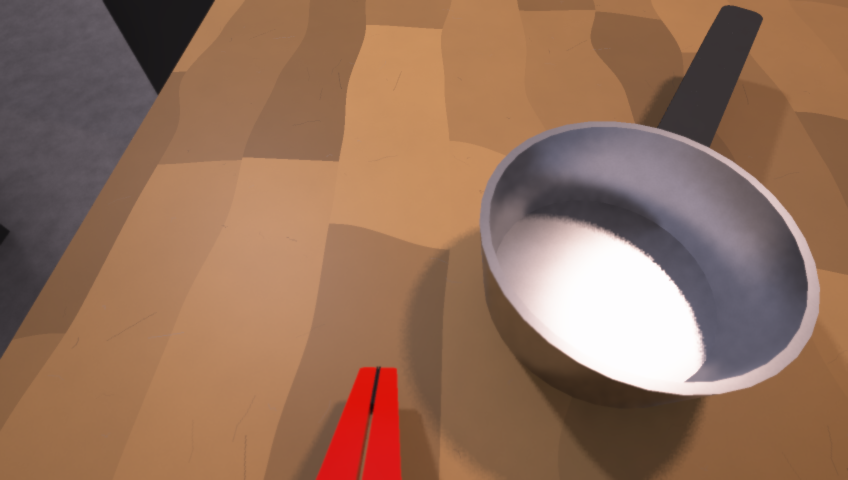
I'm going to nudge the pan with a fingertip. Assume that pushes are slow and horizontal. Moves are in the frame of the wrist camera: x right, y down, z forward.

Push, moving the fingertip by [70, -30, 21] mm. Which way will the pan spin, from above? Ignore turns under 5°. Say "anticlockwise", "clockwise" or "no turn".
no turn

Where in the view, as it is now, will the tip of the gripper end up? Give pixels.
[554, 283]

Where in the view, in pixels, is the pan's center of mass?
[623, 248]

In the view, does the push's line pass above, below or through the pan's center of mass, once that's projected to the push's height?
Through it

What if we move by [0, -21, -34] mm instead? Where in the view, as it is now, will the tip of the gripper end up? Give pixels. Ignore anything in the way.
[366, 333]

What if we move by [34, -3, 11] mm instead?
[468, 356]

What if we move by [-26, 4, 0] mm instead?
[307, 381]

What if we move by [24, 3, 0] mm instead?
[446, 379]

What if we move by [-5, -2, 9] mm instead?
[369, 358]
